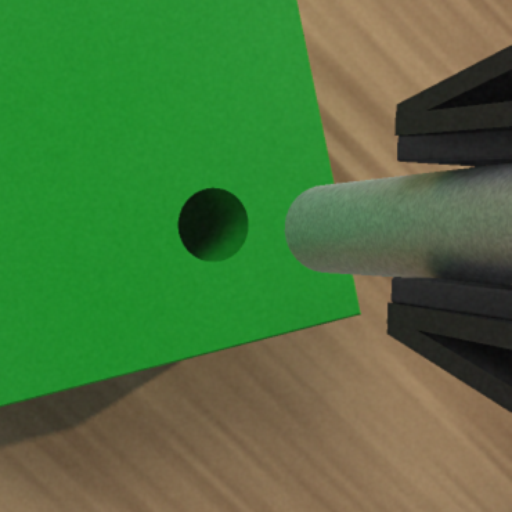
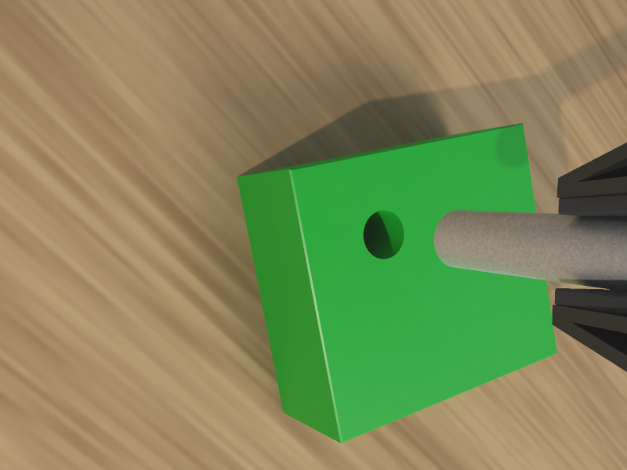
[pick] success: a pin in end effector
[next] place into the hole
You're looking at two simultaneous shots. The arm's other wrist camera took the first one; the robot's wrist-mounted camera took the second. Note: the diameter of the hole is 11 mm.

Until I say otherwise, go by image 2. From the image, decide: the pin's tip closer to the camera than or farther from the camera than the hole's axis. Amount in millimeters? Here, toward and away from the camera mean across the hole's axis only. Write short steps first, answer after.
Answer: Image 2: tip at [453, 238], hole at [384, 234]
Image 1: tip at [323, 229], hole at [213, 224]
Let g be the gap along the axis, d the offset away from image 2's camera, and s the offset downward in image 2
s ≈ 0.3 mm
In image 2 it looks 12.9 mm out along the axis: 0.56 g + 0.83 d = 12.9
In image 1 it looks 13.4 mm out along the axis: 0.35 g - 0.93 d - 0.04 s = 13.4
Solving: g = 28.5 mm, d = -3.7 mm
Final answer: closer, 3.7 mm

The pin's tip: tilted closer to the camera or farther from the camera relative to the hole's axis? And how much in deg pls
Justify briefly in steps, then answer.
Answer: If it were straight, the pin would be seen about 39° from end-on
It's seen about 42° from end-on
Its tail end leans 42 - 39 = 3° farther from the camera, so its tip points closer to the camera
Final answer: closer, 3 degrees

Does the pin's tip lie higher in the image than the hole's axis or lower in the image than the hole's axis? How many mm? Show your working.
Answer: Tip at [453, 238], hole at [384, 234]
Gap along the axis ≈ 28.3 mm
Pushed straight in, it lands at [370, 235]
Its miss has a component of 1.4 px down in the image
Scale that way ≈ 4.47 px/mm
Offset = 1.4 / 4.47 = 0.3 mm
Final answer: lower, 0.3 mm
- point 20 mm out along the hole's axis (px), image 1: [268, 228]
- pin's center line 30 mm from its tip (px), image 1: [452, 225]
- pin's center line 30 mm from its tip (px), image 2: [587, 250]
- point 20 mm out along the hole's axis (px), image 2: [440, 236]
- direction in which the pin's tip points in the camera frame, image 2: [-0.51, -0.06, 0.86]
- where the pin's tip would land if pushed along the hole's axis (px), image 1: [236, 223]

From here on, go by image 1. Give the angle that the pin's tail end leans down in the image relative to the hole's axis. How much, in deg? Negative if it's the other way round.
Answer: -2
